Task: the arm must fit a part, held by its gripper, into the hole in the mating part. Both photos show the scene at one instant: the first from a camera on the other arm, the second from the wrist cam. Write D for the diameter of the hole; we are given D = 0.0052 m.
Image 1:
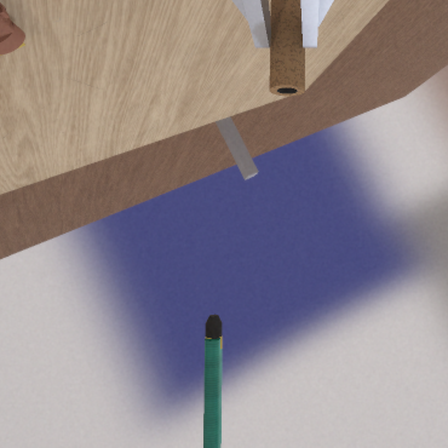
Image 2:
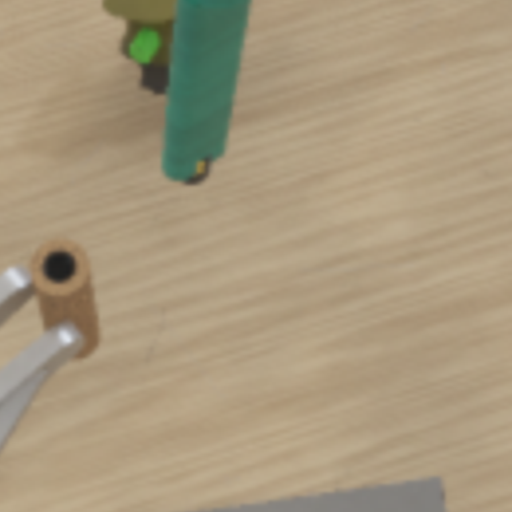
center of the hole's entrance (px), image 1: (287,90)
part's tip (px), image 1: (214,315)
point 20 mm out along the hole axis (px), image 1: (286,163)
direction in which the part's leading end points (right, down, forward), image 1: [-0.01, -0.99, 0.10]
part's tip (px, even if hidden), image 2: (191,176)
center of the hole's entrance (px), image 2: (59,266)
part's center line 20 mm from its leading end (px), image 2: (200,102)
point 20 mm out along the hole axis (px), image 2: (50,223)
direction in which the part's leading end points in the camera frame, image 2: [-0.13, 0.43, 0.89]
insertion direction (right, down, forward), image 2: [-0.08, 0.39, 0.92]
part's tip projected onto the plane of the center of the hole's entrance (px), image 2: (188,317)
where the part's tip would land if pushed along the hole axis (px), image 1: (221,101)
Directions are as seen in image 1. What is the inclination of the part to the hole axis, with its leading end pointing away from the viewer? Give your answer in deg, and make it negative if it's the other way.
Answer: -4
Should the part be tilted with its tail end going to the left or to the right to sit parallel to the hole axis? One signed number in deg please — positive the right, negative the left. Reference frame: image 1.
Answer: -1
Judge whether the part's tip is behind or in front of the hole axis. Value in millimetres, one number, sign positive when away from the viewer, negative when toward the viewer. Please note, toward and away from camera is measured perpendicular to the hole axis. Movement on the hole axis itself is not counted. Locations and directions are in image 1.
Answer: 12.8
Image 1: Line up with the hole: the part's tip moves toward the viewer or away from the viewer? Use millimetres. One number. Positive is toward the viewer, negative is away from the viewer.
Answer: 12.8
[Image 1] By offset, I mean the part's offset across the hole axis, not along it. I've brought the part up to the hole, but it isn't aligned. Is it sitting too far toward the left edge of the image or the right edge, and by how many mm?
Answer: The left edge, 18.5 mm
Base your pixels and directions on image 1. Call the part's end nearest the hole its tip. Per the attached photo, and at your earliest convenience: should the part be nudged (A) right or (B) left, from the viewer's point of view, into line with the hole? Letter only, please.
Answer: A
